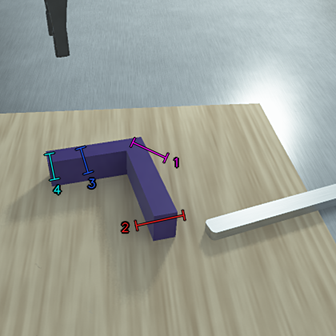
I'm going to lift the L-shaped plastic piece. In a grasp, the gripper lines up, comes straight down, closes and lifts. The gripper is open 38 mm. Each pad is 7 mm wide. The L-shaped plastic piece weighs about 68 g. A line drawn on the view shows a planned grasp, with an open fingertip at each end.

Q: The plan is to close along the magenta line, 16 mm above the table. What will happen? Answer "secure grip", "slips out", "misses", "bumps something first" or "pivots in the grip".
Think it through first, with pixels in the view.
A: Open fingertips: (132, 142) and (166, 157)
Way in: clear.
The fingers overlap it by 10 mm from their tips.
They meet a corner or a slope.
That's too steep for friction to hold.
Answer: slips out
